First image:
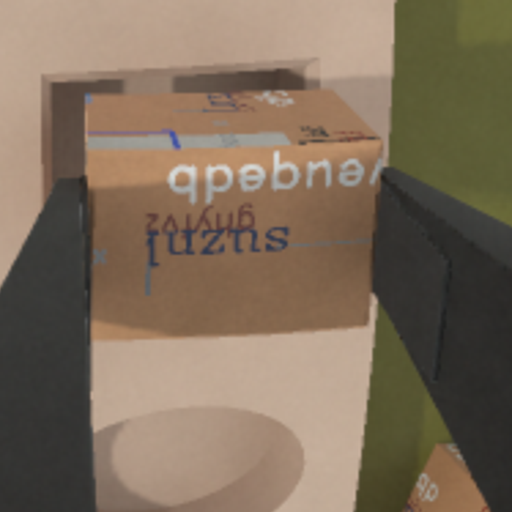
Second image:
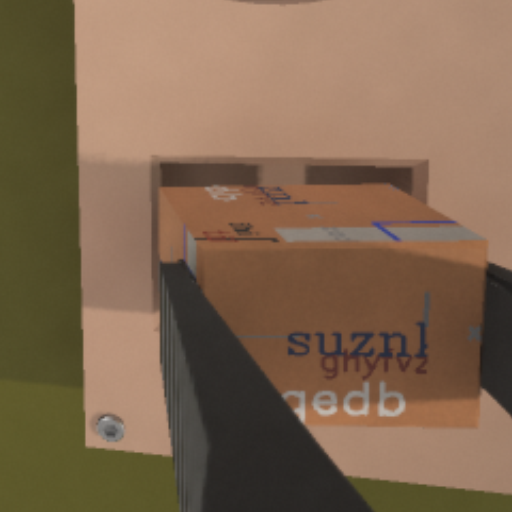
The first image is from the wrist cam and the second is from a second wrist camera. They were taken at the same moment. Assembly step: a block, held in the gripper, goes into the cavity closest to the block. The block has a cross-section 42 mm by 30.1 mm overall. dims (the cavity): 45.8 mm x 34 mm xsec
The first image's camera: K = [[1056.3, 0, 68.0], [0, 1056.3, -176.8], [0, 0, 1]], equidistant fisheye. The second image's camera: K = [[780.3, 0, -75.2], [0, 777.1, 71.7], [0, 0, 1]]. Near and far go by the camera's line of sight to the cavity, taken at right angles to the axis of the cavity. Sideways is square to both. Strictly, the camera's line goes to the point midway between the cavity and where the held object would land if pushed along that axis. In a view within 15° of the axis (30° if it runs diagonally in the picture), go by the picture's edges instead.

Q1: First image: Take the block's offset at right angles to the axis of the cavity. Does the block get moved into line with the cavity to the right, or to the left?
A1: left
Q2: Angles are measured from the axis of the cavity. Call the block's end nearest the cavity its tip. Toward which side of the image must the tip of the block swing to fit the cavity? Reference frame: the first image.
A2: Left
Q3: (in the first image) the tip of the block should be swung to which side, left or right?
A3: left
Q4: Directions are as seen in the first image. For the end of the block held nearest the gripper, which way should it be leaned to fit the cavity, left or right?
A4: right
